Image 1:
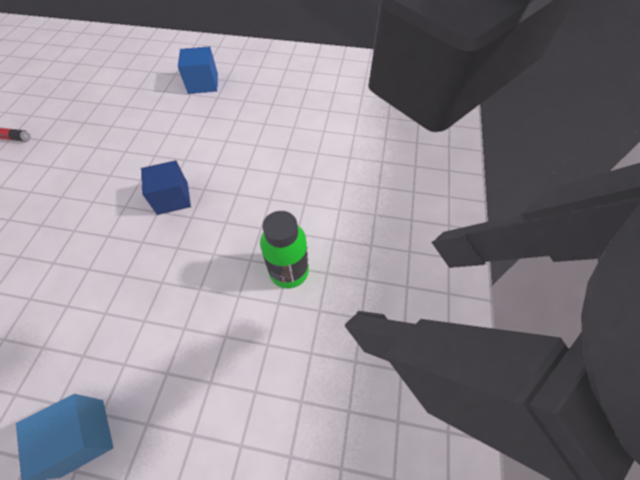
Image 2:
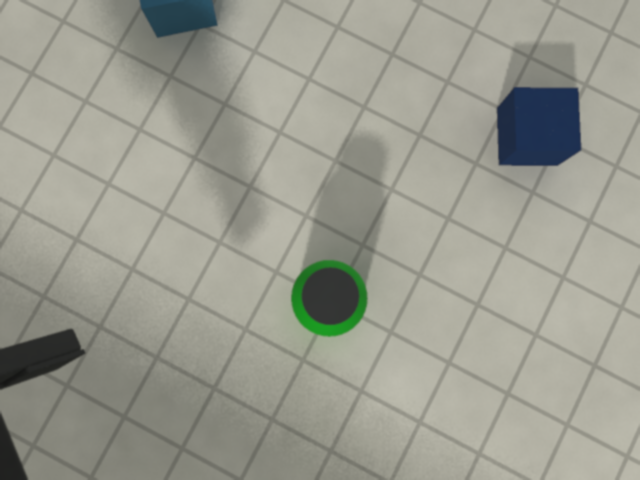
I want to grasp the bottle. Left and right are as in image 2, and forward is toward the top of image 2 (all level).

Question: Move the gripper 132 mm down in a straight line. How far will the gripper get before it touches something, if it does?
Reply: About 122 mm
